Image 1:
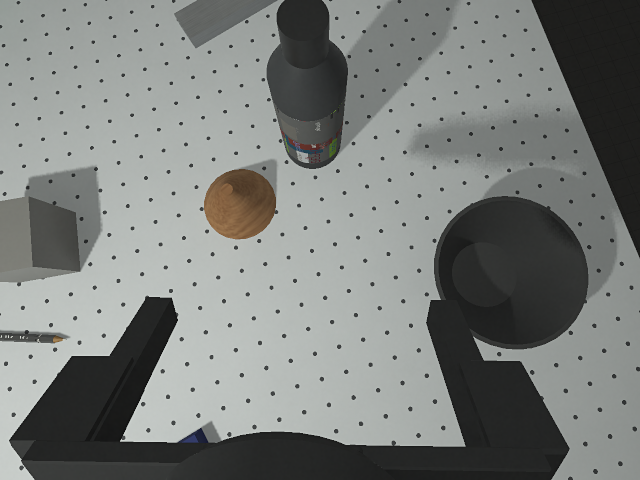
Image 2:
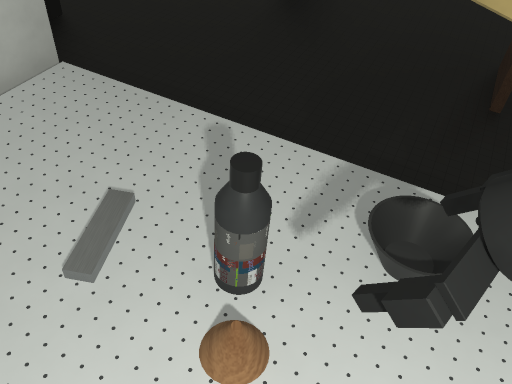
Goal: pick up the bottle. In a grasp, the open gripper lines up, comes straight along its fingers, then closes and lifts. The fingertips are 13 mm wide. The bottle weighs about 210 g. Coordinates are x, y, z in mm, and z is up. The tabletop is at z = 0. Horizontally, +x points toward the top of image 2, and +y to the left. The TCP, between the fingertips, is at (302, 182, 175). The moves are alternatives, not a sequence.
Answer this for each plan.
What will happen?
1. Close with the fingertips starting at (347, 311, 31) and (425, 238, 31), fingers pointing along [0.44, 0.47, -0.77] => A finger catches its edge, and pushes it aside.
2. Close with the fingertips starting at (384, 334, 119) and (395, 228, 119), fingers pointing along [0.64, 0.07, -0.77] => It slips out as the fingers close.
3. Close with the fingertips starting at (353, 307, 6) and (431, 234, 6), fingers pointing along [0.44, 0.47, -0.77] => A finger hits the cone on the way in.
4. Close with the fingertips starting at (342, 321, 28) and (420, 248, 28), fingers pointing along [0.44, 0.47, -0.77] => A finger catches its edge, and pushes it aside.
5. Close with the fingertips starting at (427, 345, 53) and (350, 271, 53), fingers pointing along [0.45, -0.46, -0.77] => It slips out as the fingers close.
